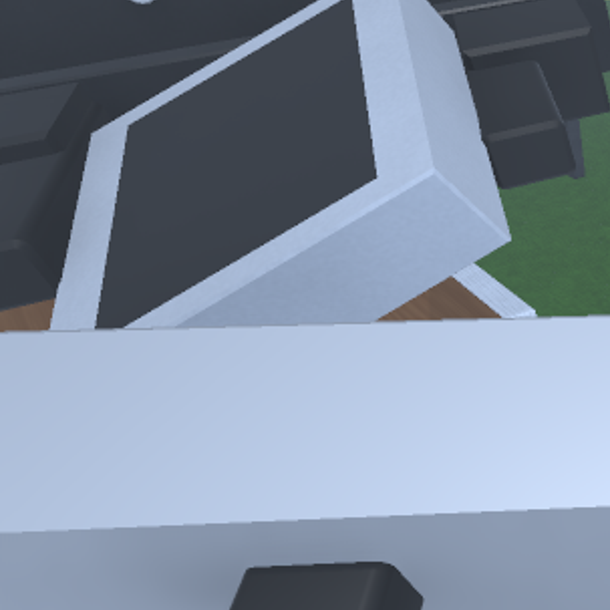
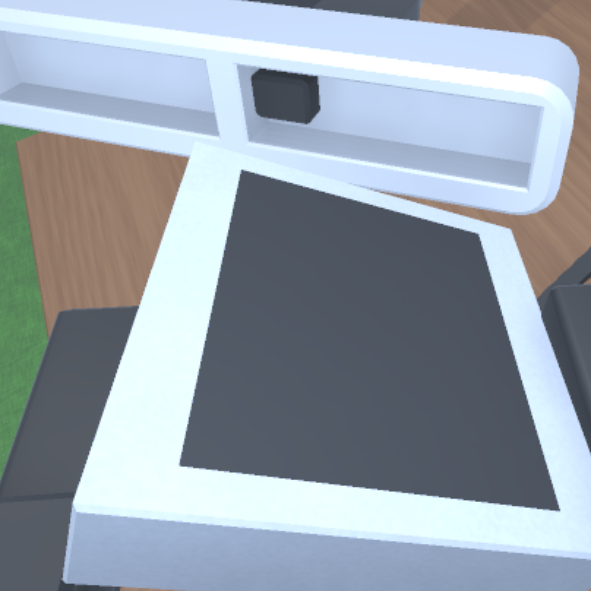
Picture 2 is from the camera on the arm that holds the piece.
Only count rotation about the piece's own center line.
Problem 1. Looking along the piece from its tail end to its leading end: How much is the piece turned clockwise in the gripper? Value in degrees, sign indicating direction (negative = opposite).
21
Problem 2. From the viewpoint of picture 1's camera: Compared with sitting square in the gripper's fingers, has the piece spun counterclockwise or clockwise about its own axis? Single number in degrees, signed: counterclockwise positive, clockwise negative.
21
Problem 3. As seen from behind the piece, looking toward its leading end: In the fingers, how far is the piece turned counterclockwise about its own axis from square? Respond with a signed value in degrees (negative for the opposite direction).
-21
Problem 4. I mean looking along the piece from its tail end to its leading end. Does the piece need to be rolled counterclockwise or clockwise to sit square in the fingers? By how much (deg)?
Counterclockwise, 21 degrees
